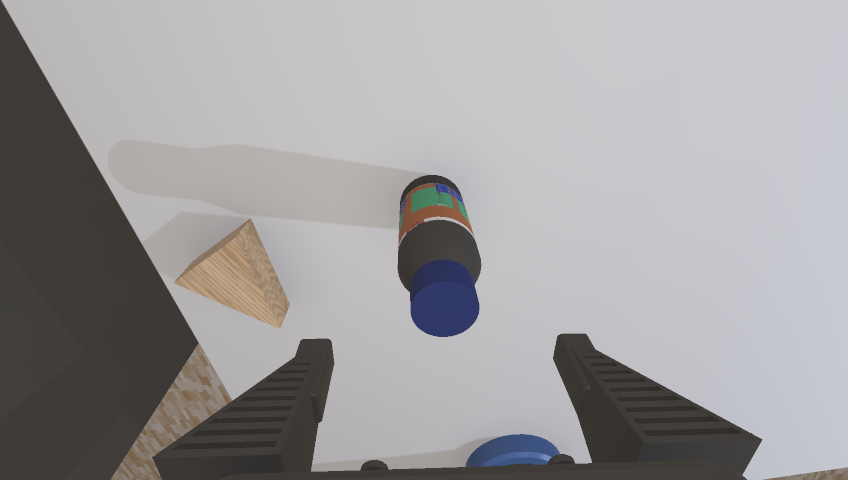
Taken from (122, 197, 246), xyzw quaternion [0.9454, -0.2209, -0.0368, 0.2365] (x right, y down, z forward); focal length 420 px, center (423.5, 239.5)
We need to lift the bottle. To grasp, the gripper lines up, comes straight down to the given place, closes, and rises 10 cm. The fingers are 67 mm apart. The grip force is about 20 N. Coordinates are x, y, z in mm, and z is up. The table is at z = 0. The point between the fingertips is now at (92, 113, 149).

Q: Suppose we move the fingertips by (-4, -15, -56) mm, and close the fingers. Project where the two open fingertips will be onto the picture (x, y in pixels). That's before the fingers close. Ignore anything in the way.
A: (364, 289) and (517, 286)

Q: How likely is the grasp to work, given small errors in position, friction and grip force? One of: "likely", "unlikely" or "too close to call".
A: likely

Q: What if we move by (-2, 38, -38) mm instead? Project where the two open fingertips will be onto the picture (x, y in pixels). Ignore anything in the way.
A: (285, 200) and (480, 198)

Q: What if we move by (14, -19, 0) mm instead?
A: (403, 376) and (614, 371)

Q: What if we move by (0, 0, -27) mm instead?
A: (345, 299) and (531, 295)

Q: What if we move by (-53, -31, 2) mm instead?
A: (248, 467) and (440, 461)
